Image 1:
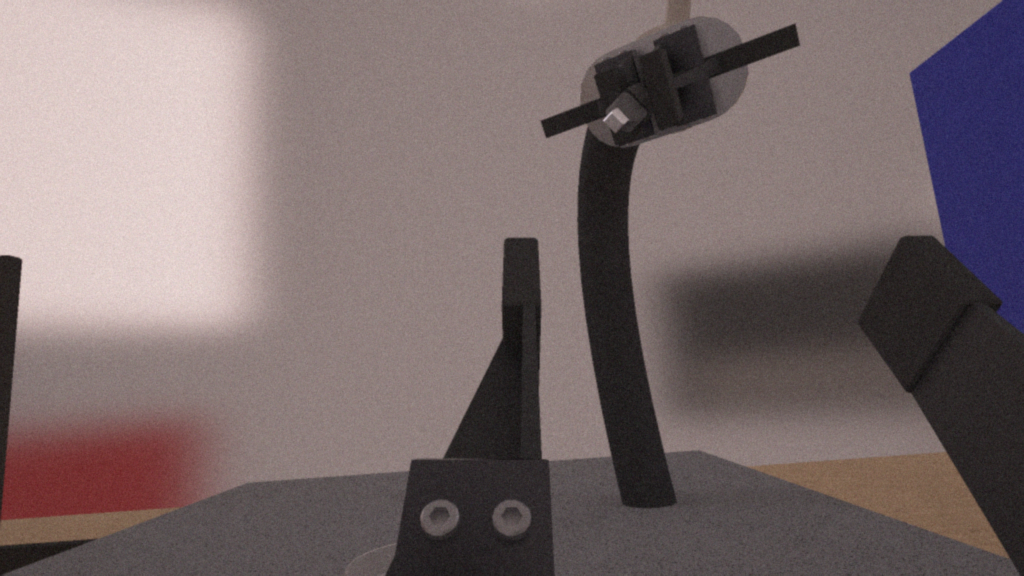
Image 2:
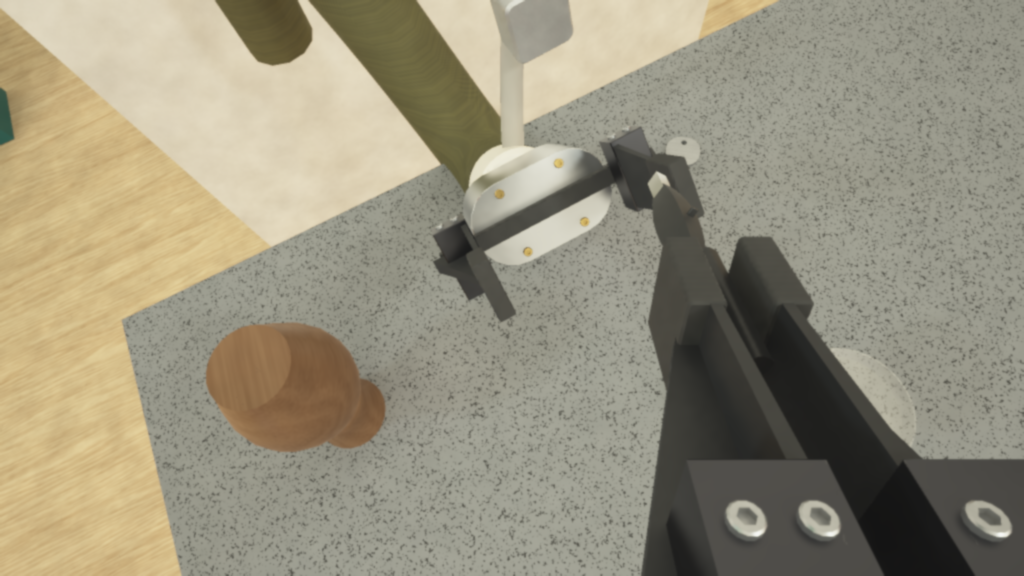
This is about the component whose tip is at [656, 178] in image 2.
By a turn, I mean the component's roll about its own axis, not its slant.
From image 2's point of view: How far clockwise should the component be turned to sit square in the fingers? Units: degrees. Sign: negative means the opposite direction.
-27
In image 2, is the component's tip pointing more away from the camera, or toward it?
Away
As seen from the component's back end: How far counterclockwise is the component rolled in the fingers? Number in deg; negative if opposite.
-27
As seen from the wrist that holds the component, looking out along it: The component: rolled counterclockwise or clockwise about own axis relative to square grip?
Clockwise
